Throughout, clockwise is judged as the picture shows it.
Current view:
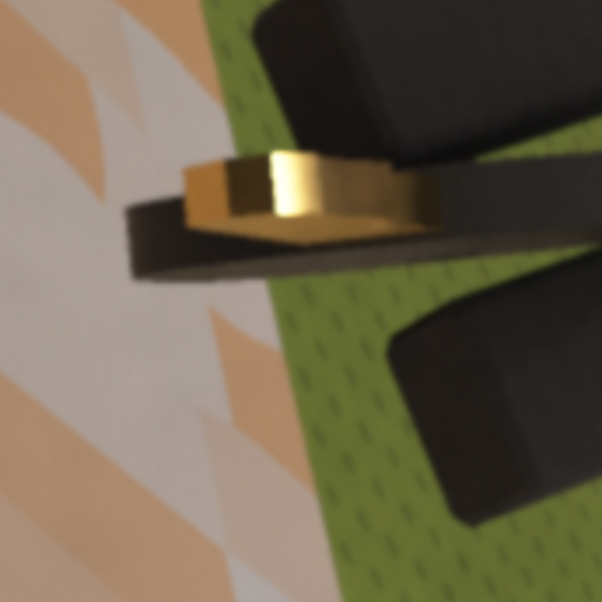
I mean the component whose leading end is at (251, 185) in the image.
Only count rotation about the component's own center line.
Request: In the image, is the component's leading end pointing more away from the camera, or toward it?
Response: toward
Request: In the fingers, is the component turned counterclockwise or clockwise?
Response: clockwise
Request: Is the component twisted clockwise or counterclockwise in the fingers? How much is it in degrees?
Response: 18 degrees clockwise
